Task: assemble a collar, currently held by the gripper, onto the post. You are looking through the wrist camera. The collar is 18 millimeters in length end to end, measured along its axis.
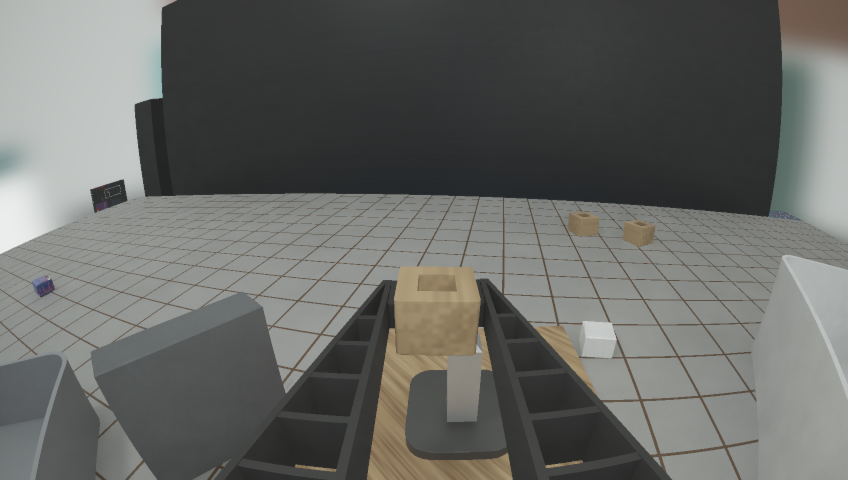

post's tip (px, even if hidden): (464, 337)
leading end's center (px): (435, 333)
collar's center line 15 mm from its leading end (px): (436, 290)
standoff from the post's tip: 1.7 mm
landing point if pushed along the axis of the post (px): (435, 338)
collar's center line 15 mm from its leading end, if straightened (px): (435, 290)

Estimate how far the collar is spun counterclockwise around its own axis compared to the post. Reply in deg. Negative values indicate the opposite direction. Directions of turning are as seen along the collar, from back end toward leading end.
+1

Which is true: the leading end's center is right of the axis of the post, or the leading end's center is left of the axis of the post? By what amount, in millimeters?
left, 9.1 mm

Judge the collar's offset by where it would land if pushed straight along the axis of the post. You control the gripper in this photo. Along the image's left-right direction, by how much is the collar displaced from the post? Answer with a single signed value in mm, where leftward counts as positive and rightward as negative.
+9.1 mm

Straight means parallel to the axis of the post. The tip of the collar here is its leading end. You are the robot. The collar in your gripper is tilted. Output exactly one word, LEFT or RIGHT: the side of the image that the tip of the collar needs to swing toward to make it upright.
RIGHT

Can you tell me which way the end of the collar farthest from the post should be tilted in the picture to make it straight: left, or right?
Left
